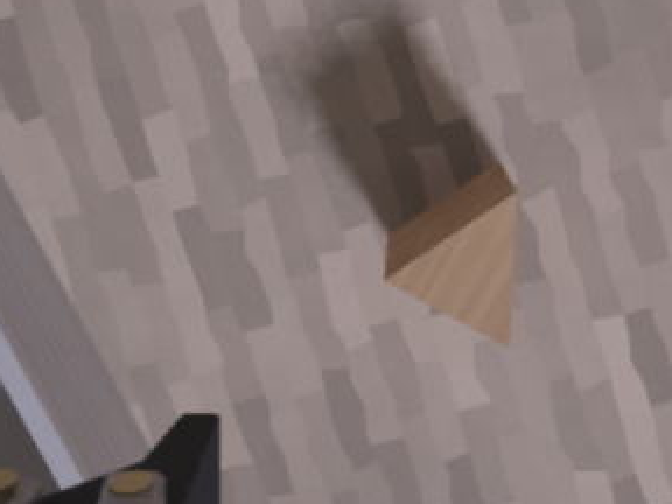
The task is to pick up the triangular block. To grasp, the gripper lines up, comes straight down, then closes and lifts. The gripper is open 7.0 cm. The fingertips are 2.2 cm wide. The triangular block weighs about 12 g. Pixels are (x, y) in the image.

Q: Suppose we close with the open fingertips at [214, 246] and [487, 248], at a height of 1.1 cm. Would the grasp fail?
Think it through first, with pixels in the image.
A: Way in: a finger hits the triangular block at [514, 232].
Answer: Yes.
